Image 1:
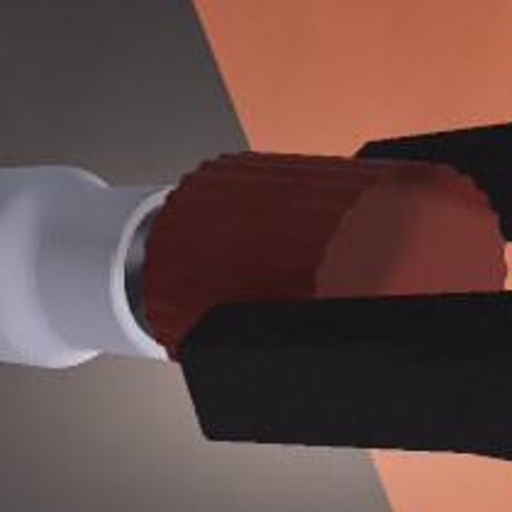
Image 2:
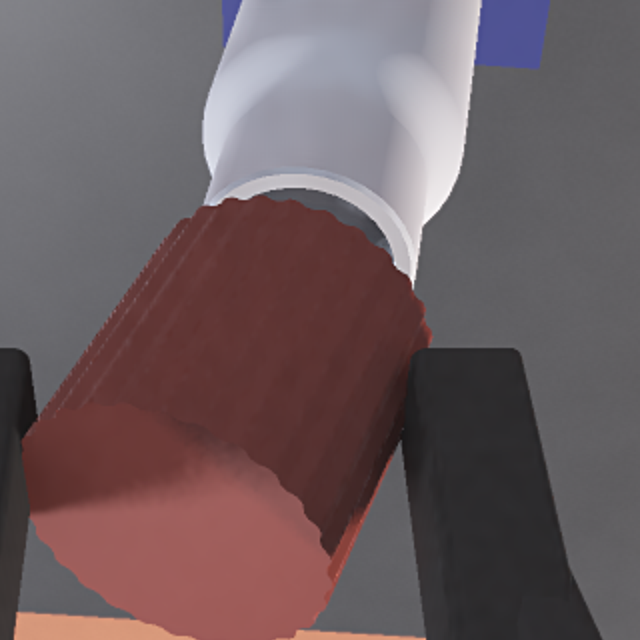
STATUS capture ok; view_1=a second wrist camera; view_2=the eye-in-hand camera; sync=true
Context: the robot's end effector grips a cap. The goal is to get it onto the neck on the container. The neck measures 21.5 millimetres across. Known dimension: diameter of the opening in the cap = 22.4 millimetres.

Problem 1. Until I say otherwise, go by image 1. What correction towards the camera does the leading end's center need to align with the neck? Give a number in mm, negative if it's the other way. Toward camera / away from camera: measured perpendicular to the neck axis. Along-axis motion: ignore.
-0.4

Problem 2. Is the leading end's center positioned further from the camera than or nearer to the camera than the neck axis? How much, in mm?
Nearer, 0.4 mm
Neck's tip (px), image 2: [302, 265]
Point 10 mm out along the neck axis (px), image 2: [286, 334]
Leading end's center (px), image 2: [288, 323]
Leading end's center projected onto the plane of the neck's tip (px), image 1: [172, 265]
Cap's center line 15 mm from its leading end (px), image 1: [326, 285]

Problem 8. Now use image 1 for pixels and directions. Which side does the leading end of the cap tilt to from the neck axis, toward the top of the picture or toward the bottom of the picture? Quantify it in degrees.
Up, 5.6°

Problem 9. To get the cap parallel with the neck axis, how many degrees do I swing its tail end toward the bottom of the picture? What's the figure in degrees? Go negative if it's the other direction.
-5.6
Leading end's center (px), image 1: [234, 267]
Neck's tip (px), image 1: [174, 272]
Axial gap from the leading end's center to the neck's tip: 9.6 mm
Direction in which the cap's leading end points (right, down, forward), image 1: [-0.48, -0.20, 0.86]
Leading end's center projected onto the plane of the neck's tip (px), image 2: [304, 257]
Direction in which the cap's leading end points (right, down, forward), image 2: [0.38, -0.69, 0.62]
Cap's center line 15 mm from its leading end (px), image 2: [225, 433]

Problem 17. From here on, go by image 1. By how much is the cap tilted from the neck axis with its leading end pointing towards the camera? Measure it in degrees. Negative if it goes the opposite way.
-10.1
